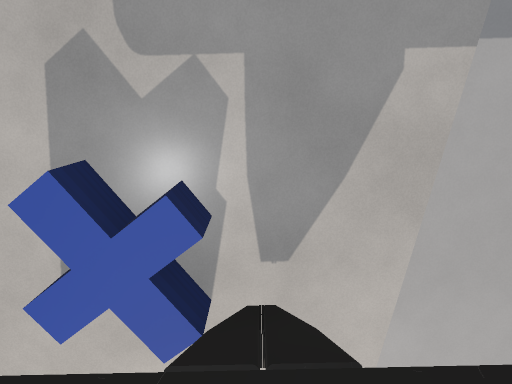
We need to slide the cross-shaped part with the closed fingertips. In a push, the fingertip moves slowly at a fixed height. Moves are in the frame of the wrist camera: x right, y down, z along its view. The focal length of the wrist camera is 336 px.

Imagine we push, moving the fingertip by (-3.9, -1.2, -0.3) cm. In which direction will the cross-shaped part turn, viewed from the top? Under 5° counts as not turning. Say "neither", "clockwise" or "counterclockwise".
clockwise
